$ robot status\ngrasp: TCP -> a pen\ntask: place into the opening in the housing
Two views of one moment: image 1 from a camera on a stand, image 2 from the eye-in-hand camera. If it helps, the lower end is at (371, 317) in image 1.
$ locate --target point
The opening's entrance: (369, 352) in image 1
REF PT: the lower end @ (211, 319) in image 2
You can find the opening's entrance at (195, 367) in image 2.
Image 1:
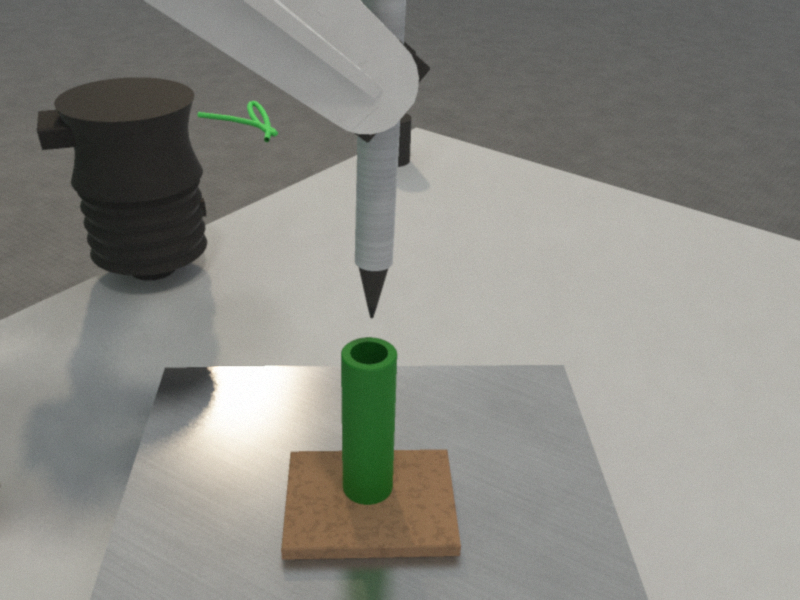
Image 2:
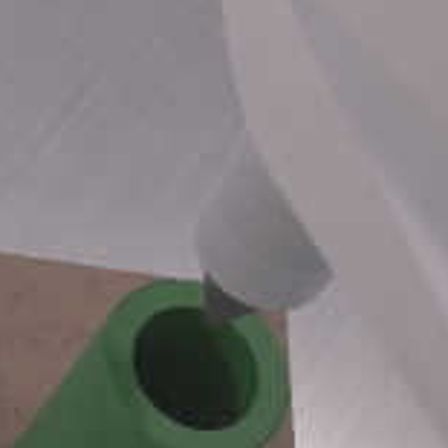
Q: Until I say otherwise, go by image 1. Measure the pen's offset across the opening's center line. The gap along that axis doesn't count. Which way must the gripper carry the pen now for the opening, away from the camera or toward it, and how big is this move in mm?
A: Toward the camera, 1.5 mm.
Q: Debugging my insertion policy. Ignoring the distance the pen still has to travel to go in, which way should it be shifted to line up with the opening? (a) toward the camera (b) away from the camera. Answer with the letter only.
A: a
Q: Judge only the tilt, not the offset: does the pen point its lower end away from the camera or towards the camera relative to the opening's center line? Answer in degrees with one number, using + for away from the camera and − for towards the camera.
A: -2
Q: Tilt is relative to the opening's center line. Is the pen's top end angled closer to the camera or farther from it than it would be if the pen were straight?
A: It's angled farther from the camera.
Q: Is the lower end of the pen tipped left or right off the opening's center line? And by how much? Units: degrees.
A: 1° left
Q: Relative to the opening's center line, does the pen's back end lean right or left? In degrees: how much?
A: 1° right
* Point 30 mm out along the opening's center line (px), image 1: (370, 260)
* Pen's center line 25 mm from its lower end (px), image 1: (374, 235)
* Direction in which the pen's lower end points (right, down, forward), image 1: [-0.05, 0.86, 0.51]
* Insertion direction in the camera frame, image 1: [-0.03, 0.84, 0.54]
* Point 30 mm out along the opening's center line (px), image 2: (299, 254)
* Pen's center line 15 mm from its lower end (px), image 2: (255, 255)
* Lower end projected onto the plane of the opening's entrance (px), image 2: (178, 357)
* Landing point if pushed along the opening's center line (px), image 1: (371, 349)
